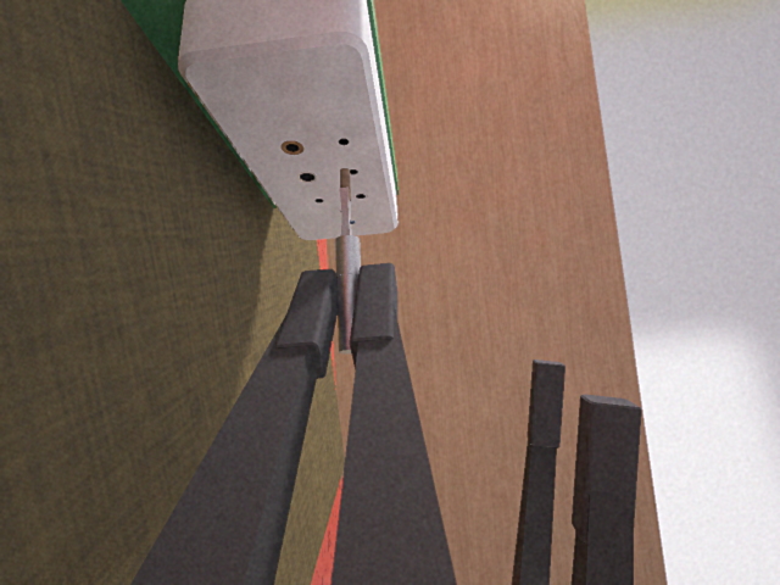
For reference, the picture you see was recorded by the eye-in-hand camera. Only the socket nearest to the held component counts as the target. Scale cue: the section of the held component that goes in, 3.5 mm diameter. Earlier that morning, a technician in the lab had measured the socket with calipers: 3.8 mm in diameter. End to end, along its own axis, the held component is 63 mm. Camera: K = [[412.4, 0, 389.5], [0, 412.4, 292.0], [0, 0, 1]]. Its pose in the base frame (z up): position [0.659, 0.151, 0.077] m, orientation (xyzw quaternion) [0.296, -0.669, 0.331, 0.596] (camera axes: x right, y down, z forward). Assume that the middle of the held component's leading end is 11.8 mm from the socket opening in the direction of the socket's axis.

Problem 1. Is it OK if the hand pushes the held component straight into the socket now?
Yes. It's lined up and straight, so guide it straight in.

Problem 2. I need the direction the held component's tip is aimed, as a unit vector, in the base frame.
[0.58, -0.82, 0.00]

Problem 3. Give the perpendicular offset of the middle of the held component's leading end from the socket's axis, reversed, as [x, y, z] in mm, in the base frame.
[0.0, 0.0, 0.0]
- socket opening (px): (343, 141)
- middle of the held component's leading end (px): (344, 170)
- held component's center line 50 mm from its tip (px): (349, 311)
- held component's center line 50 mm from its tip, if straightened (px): (349, 311)
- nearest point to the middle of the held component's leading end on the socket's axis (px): (344, 170)
